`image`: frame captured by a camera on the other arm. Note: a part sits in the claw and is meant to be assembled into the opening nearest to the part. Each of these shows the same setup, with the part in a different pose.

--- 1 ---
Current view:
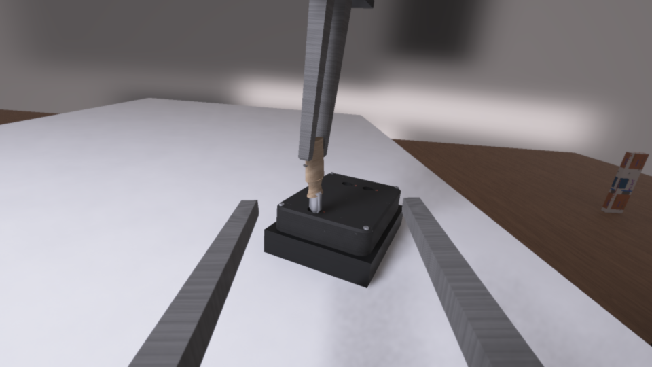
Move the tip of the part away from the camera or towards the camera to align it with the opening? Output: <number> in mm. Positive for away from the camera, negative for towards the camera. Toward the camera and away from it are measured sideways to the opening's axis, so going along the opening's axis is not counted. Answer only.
+6.5
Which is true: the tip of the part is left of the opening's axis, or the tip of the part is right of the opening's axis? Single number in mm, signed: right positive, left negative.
+1.6
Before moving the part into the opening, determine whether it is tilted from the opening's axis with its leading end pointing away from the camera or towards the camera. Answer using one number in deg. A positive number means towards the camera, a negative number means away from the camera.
-9
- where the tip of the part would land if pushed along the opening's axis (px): (315, 212)

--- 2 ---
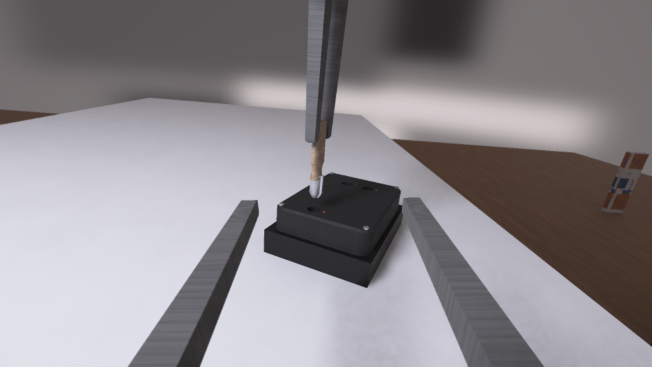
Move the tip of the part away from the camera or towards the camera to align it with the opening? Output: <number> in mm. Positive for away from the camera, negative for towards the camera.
0.0
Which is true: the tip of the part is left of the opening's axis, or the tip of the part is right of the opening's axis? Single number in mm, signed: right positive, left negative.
0.0
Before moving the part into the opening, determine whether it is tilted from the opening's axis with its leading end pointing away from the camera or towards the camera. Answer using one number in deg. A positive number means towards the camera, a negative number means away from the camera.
0
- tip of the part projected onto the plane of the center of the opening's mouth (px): (313, 209)

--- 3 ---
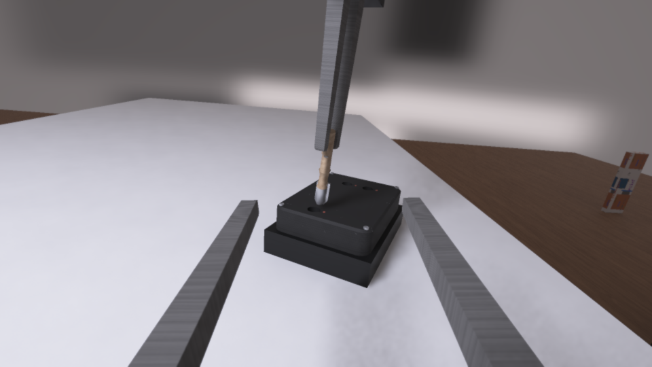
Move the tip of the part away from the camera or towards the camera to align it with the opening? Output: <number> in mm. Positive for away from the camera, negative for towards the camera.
-1.2
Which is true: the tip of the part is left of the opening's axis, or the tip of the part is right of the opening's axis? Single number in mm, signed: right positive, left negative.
+4.4
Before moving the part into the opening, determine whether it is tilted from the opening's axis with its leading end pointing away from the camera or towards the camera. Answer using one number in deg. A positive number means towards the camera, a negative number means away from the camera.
-3
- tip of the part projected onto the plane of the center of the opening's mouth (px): (318, 209)

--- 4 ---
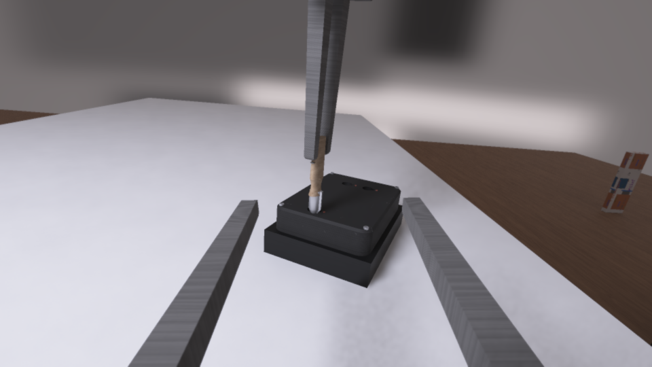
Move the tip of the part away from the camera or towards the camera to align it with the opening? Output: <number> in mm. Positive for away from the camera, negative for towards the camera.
+5.5
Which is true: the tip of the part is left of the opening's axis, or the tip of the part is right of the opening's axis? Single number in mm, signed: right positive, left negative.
+0.3
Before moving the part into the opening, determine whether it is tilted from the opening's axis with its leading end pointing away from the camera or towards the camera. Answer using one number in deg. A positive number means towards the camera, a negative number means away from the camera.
0
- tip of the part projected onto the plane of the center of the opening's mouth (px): (313, 212)

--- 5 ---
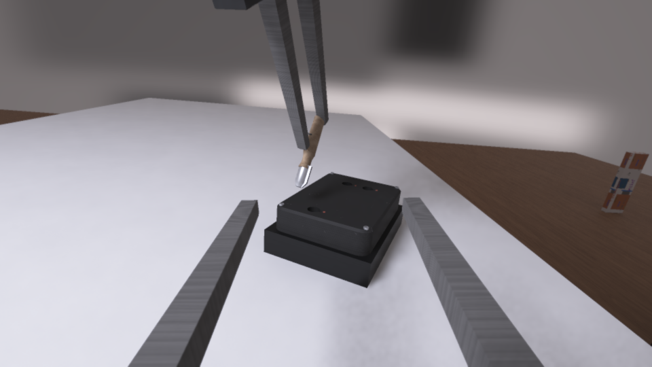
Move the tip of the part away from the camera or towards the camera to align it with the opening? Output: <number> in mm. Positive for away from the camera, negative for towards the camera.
-7.7
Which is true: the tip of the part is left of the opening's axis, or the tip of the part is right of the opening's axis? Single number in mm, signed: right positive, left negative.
-13.8
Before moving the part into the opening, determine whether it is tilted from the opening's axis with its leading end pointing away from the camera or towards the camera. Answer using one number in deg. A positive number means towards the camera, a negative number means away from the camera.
+29
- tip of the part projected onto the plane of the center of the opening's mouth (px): (297, 204)

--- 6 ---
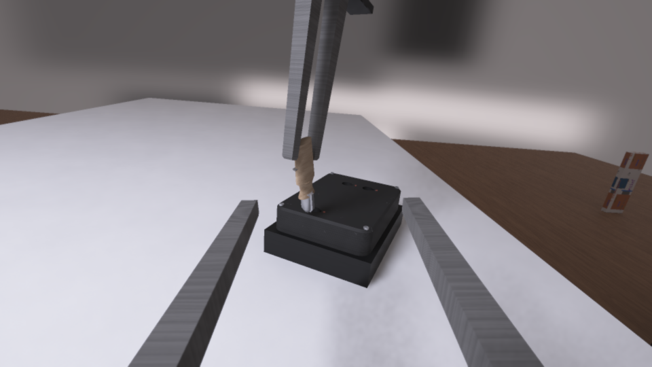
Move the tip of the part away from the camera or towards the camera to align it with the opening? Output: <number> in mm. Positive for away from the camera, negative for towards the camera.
+13.0
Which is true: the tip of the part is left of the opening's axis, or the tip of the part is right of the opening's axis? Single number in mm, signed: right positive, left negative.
-4.7
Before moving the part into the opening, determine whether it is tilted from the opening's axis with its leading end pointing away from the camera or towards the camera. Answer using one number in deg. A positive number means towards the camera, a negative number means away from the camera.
-18
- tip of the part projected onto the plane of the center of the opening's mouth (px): (307, 215)

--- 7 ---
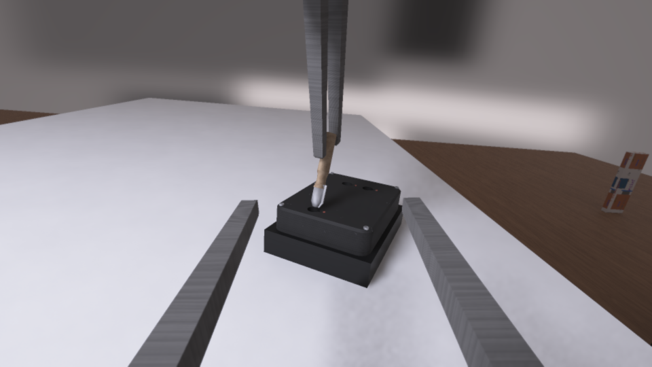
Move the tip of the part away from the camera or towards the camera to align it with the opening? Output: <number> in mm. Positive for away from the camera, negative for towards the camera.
-0.6
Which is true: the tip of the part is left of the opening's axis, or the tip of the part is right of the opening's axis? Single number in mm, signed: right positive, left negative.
+1.4
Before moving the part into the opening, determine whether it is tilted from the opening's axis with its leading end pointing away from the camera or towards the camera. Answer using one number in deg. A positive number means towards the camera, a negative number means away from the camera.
+16
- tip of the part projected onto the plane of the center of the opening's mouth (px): (315, 209)

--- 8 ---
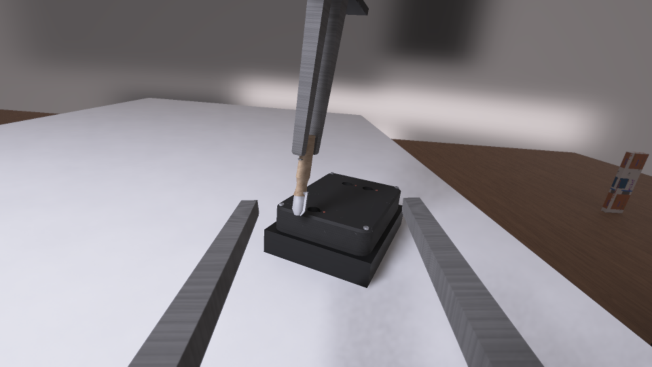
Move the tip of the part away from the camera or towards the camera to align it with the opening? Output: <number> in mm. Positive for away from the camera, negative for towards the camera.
+17.1
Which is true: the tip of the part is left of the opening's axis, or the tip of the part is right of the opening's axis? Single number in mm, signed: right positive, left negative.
-12.7
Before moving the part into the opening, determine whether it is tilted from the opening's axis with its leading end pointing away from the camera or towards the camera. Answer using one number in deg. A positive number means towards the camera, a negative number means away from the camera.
+8
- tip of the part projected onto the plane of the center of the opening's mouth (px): (297, 217)
